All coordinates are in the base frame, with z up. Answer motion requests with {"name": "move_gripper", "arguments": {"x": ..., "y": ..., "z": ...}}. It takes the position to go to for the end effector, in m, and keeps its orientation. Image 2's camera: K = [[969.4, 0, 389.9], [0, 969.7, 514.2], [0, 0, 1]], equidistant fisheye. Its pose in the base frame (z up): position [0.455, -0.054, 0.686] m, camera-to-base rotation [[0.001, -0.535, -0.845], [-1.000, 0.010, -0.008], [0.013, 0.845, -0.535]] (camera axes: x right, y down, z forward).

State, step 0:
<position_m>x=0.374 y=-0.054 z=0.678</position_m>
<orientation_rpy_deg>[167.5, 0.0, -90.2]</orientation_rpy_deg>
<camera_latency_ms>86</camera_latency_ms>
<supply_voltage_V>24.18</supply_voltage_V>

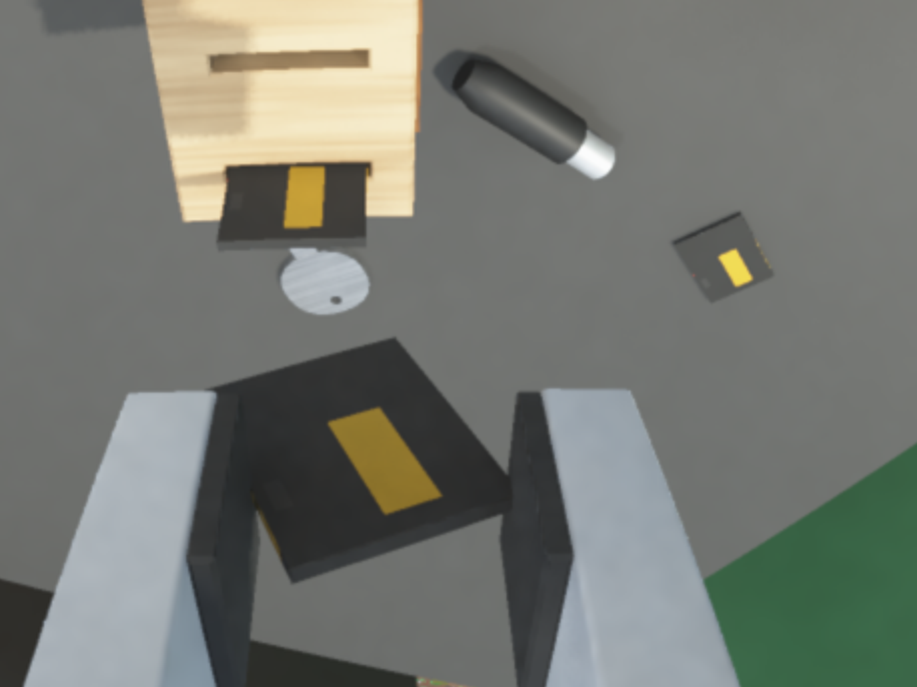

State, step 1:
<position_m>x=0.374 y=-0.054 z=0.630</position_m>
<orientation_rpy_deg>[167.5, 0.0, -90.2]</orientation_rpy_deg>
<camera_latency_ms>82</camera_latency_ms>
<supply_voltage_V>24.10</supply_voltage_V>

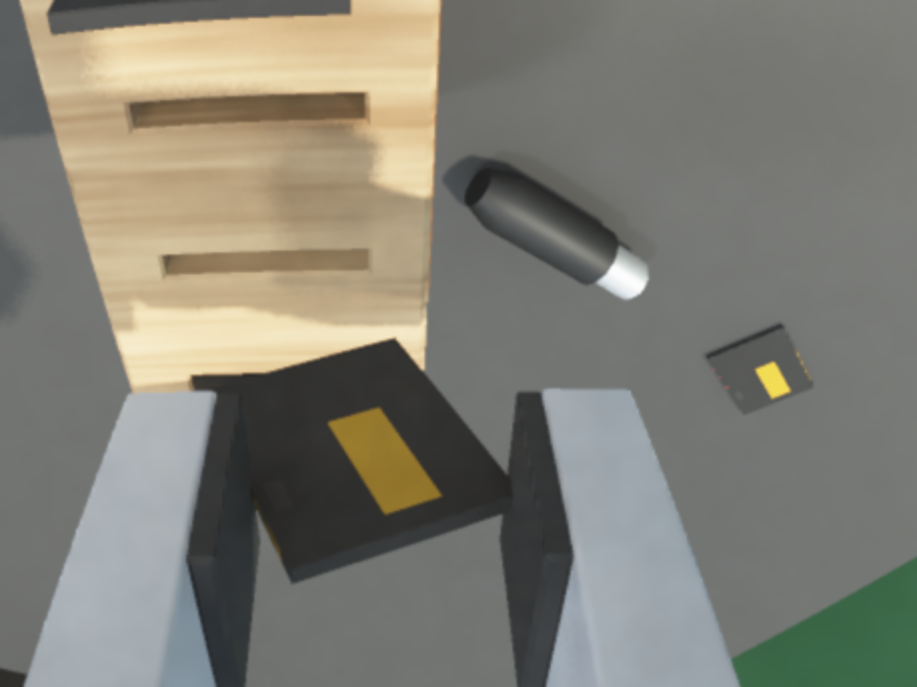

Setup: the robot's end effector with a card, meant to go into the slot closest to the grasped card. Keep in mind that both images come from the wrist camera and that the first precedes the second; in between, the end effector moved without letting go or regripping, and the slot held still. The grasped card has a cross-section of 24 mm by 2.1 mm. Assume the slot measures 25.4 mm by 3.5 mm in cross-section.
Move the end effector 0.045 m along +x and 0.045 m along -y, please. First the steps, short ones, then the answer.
Now at x=0.374 y=-0.054 z=0.630
Move by x=0.045 y=-0.045 z=0.000
x: 0.374 + 0.045 = 0.419
y: -0.054 - 0.045 = -0.099
z: 0.630 + 0.000 = 0.630
Answer: {"name": "move_gripper", "arguments": {"x": 0.419, "y": -0.099, "z": 0.630}}
